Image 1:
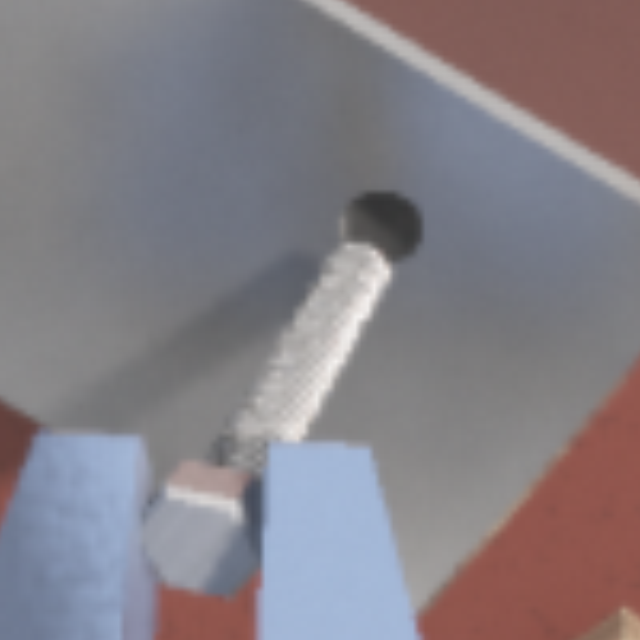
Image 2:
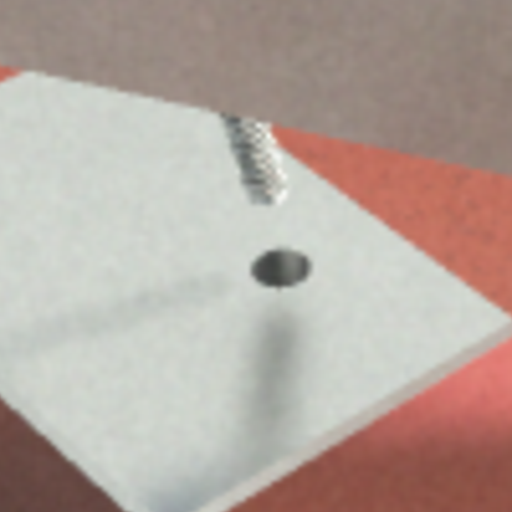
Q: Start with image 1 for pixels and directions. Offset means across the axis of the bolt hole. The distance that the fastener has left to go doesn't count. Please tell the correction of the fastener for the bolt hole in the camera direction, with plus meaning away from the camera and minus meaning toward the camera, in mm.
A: +0.8 mm
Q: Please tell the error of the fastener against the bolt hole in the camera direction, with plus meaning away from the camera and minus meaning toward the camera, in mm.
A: -0.8 mm
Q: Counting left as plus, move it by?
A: -1.0 mm
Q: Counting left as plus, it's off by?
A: 1.0 mm
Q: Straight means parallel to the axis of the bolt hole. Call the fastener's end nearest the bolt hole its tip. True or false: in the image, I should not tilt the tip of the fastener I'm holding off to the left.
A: False
